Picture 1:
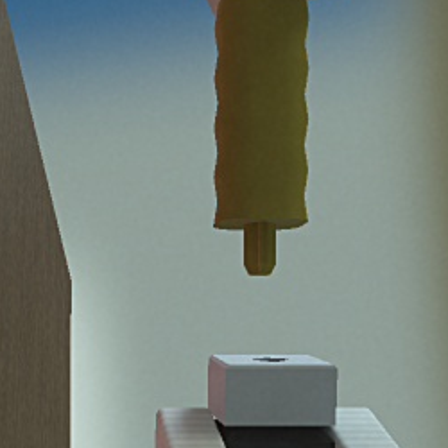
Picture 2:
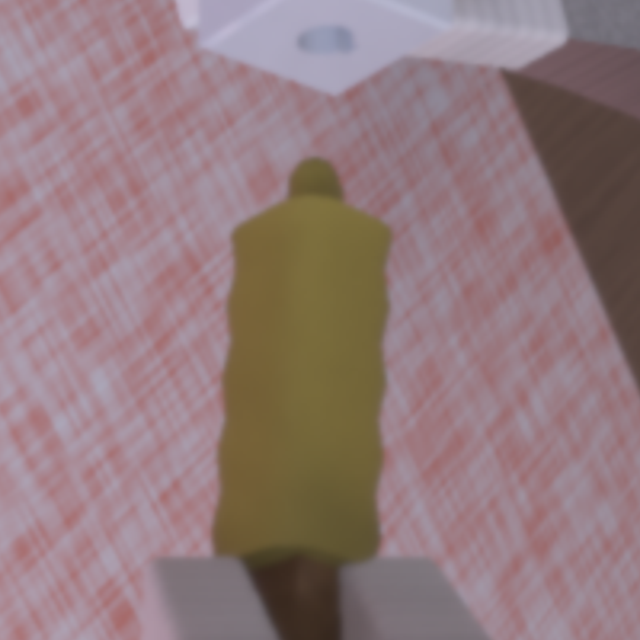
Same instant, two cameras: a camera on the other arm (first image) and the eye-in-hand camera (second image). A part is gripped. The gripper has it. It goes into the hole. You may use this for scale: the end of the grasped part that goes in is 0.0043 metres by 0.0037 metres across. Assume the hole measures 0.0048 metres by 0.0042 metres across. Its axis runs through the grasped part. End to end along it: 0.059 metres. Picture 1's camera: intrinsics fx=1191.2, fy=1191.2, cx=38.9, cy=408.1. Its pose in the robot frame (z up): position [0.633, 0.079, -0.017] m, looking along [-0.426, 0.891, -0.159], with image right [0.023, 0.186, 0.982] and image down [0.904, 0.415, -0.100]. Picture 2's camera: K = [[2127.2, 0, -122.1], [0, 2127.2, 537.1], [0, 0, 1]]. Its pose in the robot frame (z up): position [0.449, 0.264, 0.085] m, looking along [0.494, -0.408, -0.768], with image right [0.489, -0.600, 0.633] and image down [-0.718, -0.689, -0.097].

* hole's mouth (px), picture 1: (270, 359)
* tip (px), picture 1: (259, 274)
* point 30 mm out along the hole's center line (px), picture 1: (276, 96)
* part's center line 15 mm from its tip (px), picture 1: (260, 145)
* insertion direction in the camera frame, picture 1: [0.00, 0.99, 0.13]
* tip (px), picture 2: (314, 166)
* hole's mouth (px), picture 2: (325, 40)
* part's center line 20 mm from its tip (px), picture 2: (301, 415)
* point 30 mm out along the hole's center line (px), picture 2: (343, 421)
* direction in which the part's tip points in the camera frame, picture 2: [0.12, -0.93, 0.35]
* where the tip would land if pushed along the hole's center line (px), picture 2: (309, 47)
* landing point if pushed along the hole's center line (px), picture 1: (257, 359)

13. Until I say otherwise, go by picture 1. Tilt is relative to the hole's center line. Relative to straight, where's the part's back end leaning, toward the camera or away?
It's leaning away from the camera.

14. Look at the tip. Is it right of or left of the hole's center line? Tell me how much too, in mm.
1.4 mm left

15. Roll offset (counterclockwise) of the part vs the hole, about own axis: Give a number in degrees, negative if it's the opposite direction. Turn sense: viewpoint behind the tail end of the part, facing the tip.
0.1
